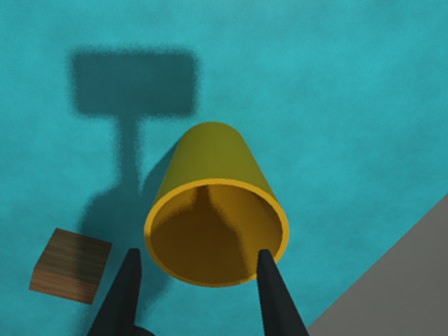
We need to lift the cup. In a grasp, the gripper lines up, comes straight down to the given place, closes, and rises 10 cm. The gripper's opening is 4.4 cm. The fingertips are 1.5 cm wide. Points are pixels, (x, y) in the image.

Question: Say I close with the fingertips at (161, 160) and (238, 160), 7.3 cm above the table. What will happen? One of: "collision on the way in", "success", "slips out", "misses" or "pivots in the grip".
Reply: collision on the way in
